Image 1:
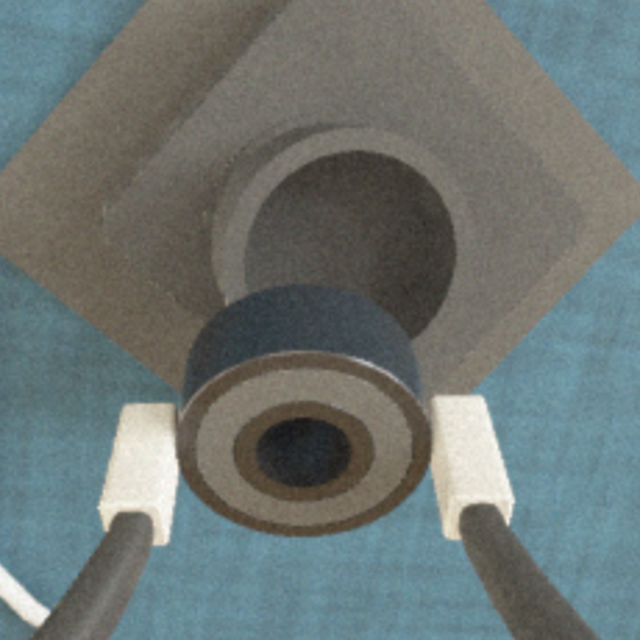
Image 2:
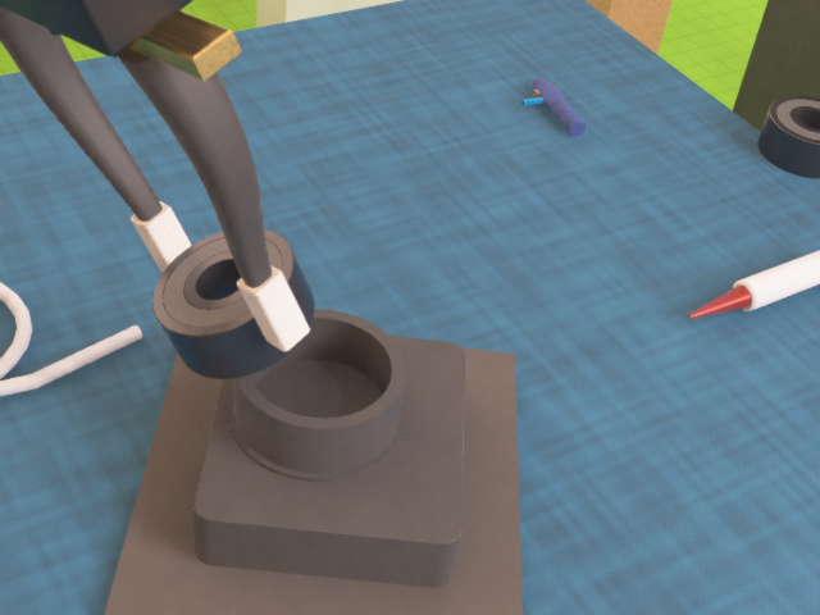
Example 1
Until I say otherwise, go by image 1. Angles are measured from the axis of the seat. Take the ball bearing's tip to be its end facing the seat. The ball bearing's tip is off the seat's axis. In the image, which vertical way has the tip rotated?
Up

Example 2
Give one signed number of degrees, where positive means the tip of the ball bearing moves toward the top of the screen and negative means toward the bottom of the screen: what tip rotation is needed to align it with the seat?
-19.1

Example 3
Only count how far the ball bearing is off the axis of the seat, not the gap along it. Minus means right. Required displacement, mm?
-13.9 mm

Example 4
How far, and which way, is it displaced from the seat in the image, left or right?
13.9 mm left

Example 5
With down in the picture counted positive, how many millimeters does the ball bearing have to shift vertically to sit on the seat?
-18.4 mm

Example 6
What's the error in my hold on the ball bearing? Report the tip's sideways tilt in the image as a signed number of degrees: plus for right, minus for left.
10.5°

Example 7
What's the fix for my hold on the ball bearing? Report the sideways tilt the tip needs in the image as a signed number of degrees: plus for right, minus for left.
-10.5°

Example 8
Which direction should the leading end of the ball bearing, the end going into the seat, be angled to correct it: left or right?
left
